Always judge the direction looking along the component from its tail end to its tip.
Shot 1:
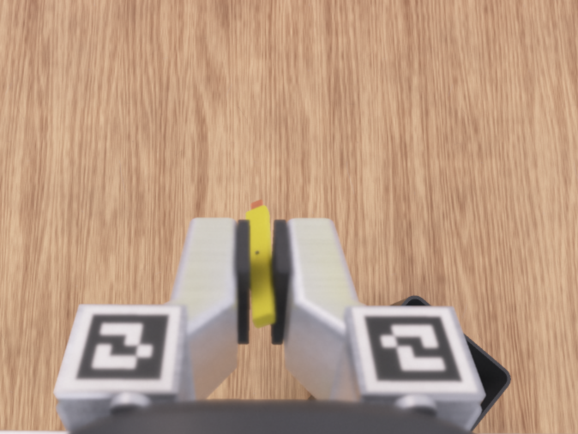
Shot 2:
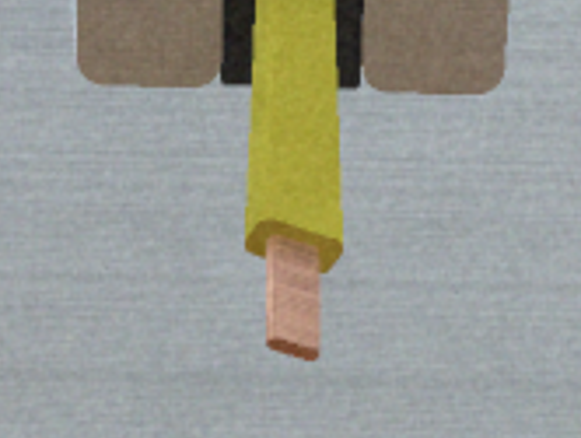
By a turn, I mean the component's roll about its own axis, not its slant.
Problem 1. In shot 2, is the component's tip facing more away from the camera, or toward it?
Toward

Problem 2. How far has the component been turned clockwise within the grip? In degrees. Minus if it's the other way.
-23.2
